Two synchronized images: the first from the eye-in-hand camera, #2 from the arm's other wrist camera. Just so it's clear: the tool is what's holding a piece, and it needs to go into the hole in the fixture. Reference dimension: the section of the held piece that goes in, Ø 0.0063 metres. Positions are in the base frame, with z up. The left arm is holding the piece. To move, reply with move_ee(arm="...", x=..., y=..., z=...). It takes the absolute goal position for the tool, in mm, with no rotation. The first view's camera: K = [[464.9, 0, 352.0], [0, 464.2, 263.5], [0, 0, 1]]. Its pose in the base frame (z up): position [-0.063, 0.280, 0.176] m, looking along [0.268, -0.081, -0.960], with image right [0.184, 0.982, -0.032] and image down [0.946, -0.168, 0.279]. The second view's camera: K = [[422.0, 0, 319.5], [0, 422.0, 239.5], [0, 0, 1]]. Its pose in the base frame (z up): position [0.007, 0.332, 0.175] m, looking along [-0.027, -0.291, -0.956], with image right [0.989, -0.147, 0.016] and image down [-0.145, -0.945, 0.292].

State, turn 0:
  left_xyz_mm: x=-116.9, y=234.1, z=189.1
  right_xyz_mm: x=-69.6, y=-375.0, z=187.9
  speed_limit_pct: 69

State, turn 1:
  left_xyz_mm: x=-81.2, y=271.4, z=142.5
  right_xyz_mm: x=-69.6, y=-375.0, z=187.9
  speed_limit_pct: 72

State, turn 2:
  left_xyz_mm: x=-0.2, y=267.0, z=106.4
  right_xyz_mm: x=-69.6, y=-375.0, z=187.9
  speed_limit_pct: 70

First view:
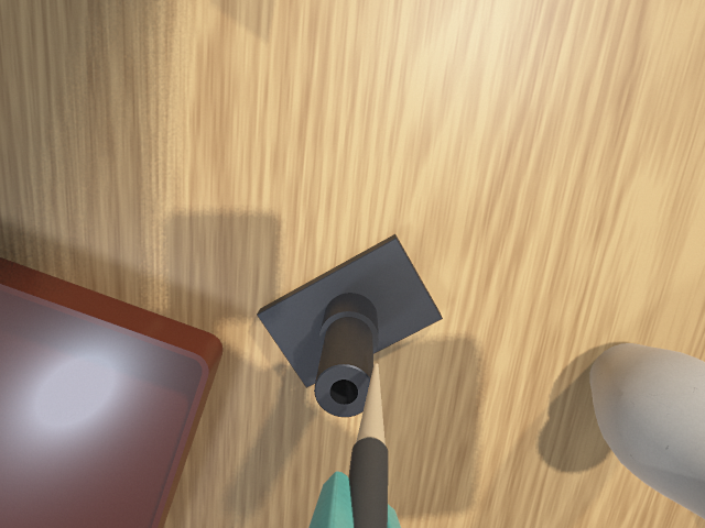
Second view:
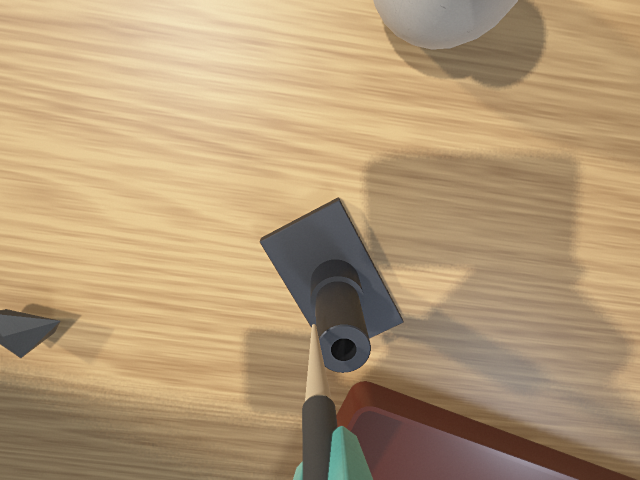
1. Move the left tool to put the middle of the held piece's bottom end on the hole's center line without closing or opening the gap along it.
move_ee(arm="left", x=7.5, y=256.6, z=106.4)
